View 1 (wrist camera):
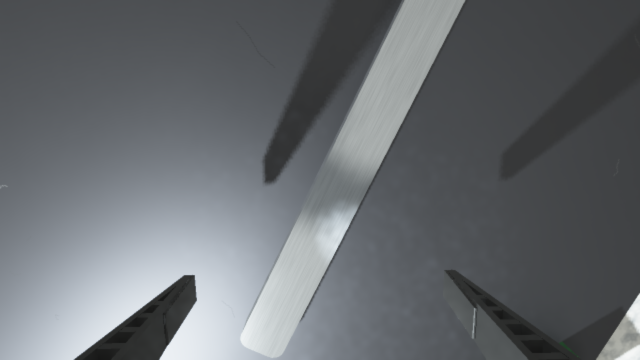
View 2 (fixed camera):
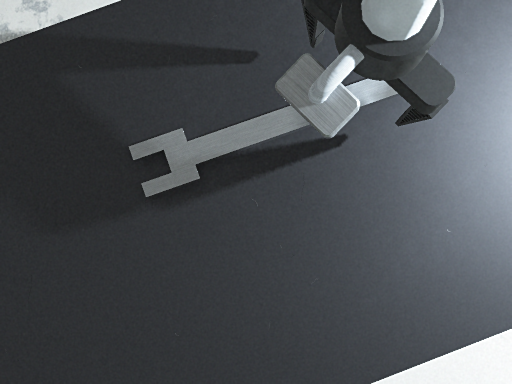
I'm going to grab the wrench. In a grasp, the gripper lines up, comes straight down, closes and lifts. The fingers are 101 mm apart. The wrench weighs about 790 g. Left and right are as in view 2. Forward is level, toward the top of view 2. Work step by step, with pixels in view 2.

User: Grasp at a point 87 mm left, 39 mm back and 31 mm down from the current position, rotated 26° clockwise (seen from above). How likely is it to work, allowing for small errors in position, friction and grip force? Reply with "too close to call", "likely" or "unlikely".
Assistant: Open fingertips: [245, 80] and [281, 178]
Their height above the table: 10 mm
Way in: clear.
The fingers overlap it by 4 mm from their tips.
Width at the pads: 23 mm
Once gripped, the pads press on it head-on.
Weight: about 790 g
Center of mass: [264, 128], 1 mm horizontally from the middle of where it's gripped
The pads can hold that.
Answer: likely
